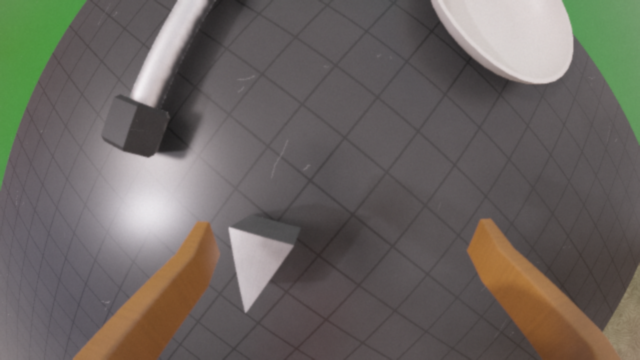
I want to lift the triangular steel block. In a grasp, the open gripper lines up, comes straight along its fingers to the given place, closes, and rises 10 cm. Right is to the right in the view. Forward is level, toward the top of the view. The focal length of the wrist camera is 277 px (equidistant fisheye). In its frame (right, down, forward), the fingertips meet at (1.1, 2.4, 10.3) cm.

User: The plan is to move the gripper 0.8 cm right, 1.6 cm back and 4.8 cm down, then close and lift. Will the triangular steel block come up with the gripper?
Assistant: No.
